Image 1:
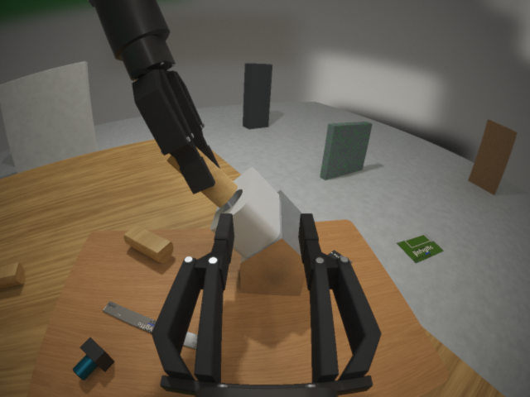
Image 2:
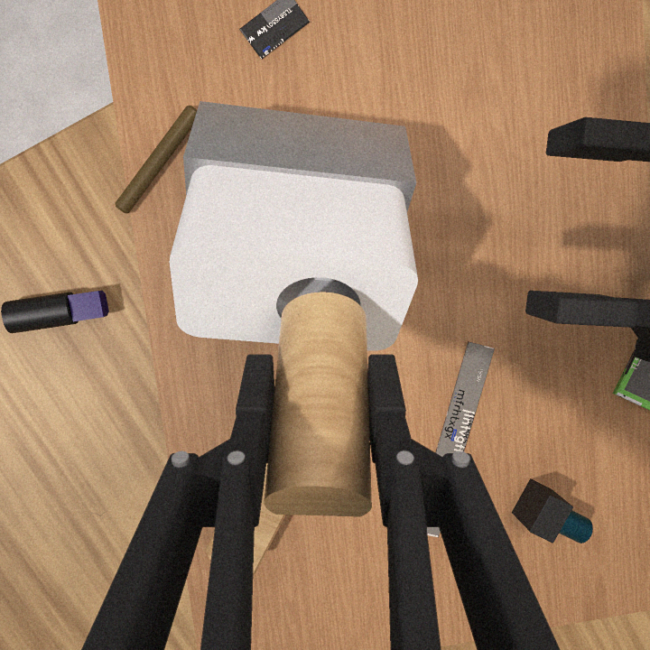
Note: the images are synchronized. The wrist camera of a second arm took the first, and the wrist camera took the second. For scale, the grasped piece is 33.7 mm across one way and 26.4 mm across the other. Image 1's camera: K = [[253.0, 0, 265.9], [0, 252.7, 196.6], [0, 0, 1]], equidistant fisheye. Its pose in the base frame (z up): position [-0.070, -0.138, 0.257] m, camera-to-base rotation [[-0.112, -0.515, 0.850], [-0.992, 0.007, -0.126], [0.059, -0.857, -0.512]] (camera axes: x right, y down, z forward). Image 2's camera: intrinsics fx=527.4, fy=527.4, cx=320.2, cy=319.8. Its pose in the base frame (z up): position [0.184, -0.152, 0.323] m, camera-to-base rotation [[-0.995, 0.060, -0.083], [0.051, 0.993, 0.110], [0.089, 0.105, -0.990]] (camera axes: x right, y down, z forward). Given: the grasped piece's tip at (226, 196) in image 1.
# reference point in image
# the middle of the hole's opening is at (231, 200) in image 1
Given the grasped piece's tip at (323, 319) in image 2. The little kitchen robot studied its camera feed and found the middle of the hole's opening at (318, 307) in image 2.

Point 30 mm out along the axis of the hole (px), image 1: (211, 182)
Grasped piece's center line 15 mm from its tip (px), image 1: (216, 187)
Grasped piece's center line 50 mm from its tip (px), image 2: (320, 436)
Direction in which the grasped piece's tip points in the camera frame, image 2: [0.03, -0.79, 0.61]
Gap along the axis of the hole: 7 mm
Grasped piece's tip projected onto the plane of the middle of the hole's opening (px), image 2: (323, 306)
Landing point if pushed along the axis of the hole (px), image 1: (231, 201)
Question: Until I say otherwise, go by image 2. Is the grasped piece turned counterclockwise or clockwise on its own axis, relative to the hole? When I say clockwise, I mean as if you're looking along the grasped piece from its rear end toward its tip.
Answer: Counterclockwise
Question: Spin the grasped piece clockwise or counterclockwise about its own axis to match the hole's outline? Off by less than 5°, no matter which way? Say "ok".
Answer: Clockwise
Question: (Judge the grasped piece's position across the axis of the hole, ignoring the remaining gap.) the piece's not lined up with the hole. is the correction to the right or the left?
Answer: to the left
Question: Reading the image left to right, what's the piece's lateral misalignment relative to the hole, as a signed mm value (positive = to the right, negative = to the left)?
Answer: +2 mm
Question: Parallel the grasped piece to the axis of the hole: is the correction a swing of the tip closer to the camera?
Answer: No
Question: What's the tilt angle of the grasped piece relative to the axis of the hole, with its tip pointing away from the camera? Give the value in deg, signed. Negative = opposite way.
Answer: -3
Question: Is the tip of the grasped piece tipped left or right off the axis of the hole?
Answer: Right
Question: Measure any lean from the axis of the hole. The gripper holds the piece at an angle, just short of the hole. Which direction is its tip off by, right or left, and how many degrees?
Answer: Right, 2 degrees
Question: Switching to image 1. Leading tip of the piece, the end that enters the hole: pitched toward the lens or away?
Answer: Toward the lens
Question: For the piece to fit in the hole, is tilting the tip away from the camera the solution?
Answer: Yes
